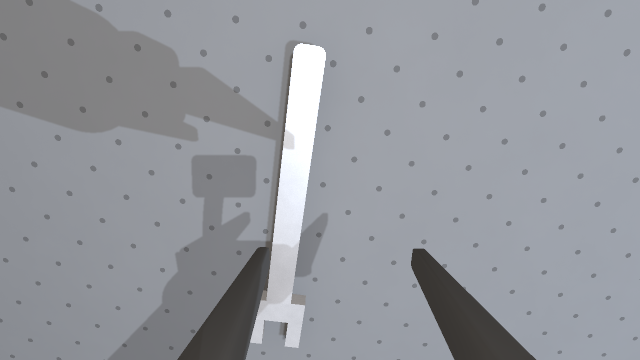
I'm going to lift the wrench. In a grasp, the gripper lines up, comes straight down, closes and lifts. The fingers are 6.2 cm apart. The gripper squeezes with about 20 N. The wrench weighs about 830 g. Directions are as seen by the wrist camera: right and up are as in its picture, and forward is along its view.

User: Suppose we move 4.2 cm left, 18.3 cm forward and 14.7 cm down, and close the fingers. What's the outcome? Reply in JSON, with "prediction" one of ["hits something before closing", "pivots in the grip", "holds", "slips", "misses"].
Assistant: {"prediction": "misses"}
